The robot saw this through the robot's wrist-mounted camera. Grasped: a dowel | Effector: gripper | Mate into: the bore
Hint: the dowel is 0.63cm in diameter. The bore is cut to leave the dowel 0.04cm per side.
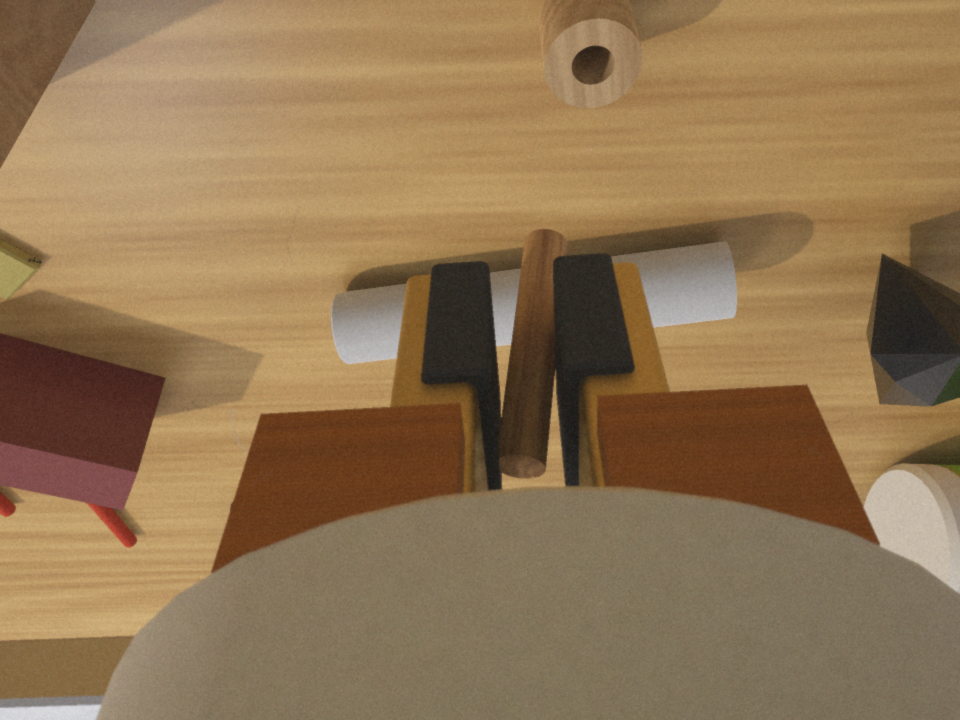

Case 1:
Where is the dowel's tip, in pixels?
(545,243)
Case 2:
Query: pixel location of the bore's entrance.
(593,65)
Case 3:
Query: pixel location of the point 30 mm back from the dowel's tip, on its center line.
(526,417)
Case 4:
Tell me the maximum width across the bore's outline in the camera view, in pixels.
44 px
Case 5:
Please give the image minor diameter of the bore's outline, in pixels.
38 px
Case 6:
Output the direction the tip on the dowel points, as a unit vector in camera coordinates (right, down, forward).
[0.13, -0.82, 0.55]
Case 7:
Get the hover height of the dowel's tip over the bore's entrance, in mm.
32.5 mm
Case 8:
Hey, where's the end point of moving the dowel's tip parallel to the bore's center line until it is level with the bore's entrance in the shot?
(534,114)
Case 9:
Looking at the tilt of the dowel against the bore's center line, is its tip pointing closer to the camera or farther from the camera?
closer
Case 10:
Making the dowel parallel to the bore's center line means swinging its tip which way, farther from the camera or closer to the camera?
farther
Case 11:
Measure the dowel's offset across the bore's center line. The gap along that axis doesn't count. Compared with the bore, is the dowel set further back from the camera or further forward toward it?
Further back
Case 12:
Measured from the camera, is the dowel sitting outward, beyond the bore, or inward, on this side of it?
Outward
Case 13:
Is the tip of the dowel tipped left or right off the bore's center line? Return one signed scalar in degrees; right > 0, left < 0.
+8.6
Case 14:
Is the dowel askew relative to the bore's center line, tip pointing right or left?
right
